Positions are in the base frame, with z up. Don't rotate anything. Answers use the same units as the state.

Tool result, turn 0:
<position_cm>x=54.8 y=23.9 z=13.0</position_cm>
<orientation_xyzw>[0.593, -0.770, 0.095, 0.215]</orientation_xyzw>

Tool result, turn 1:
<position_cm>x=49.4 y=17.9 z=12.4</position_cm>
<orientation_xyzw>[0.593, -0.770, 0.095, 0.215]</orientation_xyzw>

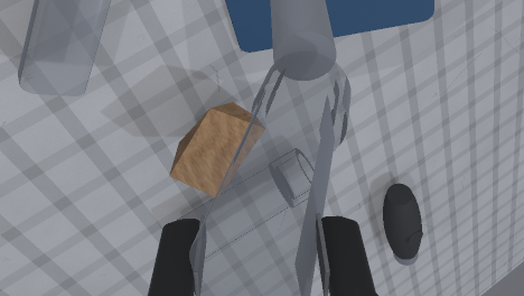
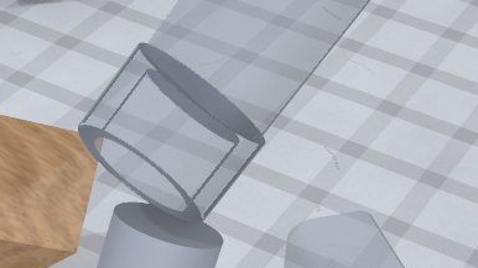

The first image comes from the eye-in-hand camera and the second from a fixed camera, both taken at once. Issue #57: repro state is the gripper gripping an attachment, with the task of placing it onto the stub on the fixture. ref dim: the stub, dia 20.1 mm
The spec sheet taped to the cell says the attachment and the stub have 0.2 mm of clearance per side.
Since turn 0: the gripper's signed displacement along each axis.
x=-5.4 y=-6.0 z=-0.6
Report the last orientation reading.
[0.593, -0.770, 0.095, 0.215]
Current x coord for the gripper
49.4 cm
